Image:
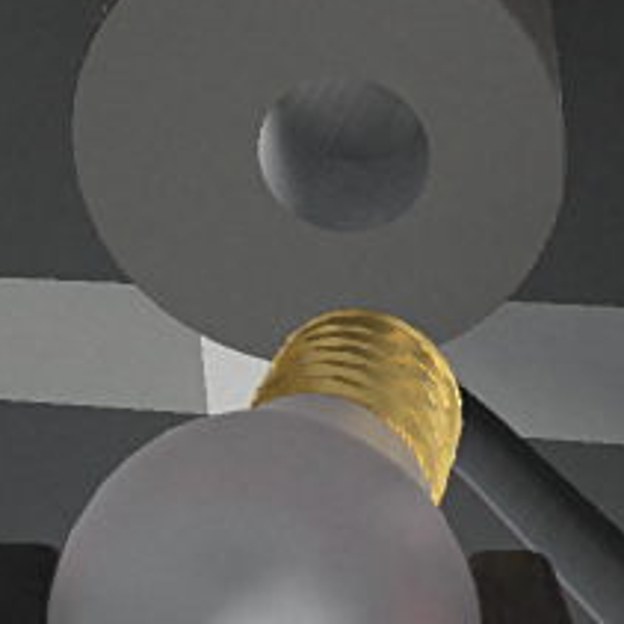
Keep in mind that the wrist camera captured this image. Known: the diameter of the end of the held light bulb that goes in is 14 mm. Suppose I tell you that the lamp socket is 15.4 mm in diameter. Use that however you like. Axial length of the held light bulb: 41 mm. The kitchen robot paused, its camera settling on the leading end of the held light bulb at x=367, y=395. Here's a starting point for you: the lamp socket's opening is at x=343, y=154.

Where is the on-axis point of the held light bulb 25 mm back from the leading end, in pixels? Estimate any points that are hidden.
x=282, y=596
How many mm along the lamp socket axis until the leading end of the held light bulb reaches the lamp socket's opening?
34.5 mm
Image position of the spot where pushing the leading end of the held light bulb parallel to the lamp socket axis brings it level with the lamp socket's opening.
x=389, y=168
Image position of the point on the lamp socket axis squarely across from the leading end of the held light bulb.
x=310, y=378
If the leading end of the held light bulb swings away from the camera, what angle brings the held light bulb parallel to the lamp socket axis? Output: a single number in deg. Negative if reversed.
-6
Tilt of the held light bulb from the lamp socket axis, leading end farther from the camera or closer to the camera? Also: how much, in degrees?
farther, 6°
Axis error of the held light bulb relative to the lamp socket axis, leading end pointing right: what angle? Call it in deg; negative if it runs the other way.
9
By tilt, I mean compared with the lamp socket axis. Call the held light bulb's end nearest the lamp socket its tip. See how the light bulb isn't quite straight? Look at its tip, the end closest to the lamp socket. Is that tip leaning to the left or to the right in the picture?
Right
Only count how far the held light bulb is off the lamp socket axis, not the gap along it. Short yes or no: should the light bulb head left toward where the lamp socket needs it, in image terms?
Yes
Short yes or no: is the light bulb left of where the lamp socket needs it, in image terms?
No
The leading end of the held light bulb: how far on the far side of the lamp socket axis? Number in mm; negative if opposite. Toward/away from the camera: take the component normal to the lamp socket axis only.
0.6
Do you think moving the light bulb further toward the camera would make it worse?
No
